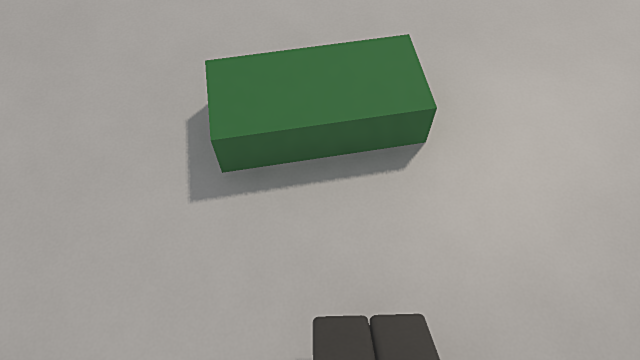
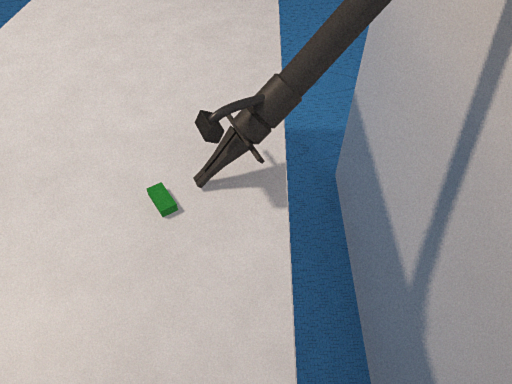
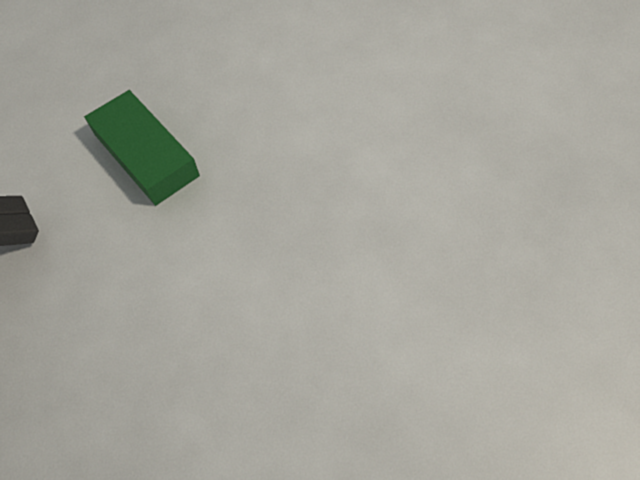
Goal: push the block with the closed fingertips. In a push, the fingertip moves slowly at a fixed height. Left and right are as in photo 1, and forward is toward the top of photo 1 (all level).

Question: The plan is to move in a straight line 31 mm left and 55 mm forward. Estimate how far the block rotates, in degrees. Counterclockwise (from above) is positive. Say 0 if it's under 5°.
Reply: -26

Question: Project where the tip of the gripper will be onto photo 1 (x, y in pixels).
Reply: [239, 118]

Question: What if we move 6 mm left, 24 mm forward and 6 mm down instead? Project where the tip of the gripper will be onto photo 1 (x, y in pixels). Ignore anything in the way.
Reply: [337, 234]
